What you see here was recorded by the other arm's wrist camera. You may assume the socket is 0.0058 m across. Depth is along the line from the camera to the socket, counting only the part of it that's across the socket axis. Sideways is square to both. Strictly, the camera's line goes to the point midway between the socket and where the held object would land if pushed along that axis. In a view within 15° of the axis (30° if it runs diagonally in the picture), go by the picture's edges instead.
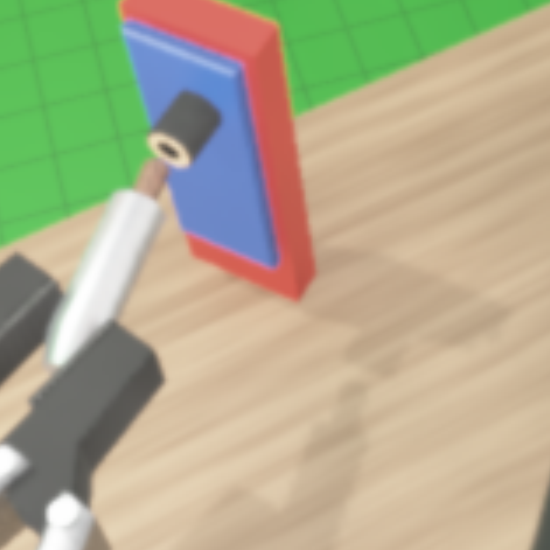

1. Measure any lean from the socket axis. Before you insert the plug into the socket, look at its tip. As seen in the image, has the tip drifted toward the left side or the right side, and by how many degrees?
The left side, 10 degrees

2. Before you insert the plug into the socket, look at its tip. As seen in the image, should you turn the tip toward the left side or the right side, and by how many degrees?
The right side, 10 degrees
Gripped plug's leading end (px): (159, 163)
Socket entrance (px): (168, 150)
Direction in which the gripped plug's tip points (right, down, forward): [0.26, -0.79, 0.55]
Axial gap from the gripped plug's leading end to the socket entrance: 4 mm
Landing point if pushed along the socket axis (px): (169, 150)
